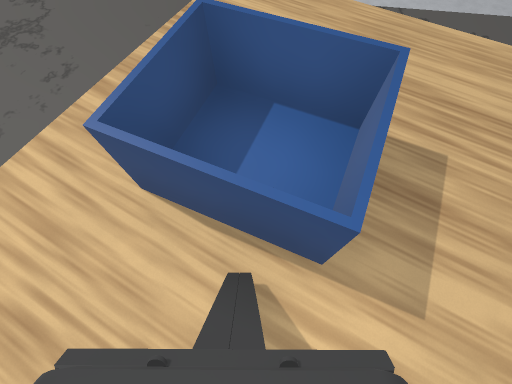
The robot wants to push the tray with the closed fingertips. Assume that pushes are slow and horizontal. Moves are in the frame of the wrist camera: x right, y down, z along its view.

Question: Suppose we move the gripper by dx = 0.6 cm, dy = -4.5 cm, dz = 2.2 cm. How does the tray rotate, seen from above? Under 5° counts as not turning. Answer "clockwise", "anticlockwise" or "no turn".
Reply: no turn

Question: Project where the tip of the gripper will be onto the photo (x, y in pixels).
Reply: [252, 182]

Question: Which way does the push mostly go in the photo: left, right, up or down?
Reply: up

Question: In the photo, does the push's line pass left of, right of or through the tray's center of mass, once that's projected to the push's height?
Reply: Through it

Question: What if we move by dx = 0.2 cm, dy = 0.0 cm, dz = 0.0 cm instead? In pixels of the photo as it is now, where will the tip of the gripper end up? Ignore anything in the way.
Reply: [244, 275]

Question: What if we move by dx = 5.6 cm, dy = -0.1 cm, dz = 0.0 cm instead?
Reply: [357, 273]

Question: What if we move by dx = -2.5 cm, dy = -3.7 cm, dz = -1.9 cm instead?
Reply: [174, 199]

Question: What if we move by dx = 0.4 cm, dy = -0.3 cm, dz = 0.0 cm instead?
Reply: [247, 269]
